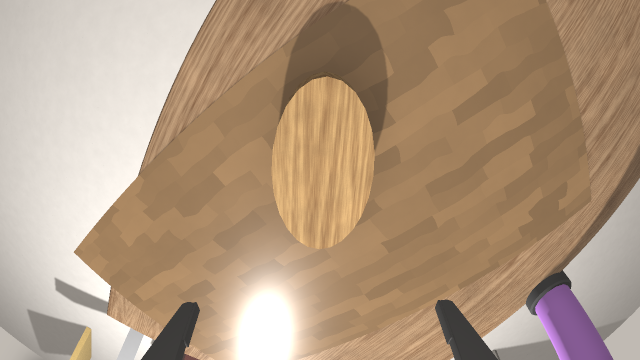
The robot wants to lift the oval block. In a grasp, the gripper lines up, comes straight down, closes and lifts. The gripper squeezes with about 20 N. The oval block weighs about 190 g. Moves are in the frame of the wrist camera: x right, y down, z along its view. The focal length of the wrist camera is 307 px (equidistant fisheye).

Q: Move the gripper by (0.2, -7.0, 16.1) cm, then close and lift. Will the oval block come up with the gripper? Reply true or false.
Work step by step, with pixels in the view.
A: Open fingertips: (265, 161) and (376, 161)
Their height above the table: 0.8 cm
Way in: clear.
The fingers overlap it by 2.0 cm from their tips.
Width at the pads: 8.7 cm
Once gripped, the pads press on it head-on.
Weight: about 190 g
Center of mass: (322, 167), 0.4 cm horizontally from the middle of where it's gripped
The pads can hold that.
Answer: true

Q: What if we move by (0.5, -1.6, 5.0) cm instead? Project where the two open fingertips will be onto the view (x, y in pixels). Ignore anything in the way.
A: (237, 247) and (414, 244)
